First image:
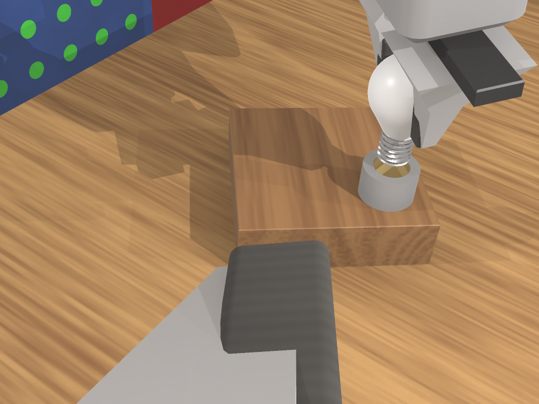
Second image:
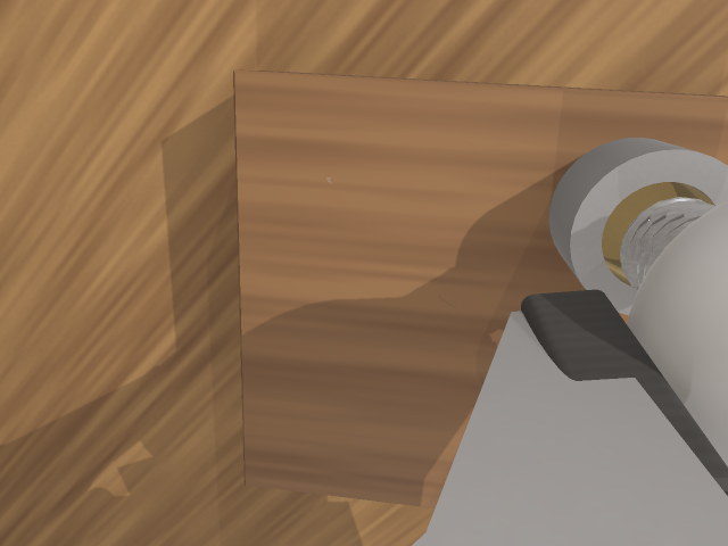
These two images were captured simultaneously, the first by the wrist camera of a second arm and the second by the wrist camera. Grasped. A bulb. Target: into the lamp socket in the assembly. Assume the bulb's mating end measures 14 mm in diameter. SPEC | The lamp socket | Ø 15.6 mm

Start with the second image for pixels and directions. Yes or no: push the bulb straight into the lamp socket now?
Yes. It's lined up and straight, so push it straight in.
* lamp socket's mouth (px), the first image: (391, 165)
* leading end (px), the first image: (393, 157)
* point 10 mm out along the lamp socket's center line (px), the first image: (395, 146)
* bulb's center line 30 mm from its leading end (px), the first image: (406, 95)
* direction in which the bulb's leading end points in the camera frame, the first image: [-0.05, 0.74, 0.67]
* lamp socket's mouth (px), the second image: (660, 238)
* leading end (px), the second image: (673, 248)
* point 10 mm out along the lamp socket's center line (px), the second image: (692, 260)
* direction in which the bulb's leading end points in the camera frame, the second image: [0.11, -0.33, 0.94]
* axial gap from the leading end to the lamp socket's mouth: 5 mm
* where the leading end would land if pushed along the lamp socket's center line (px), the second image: (659, 238)
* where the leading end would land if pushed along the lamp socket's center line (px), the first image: (391, 165)
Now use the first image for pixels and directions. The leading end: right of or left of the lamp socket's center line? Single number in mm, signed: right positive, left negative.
0
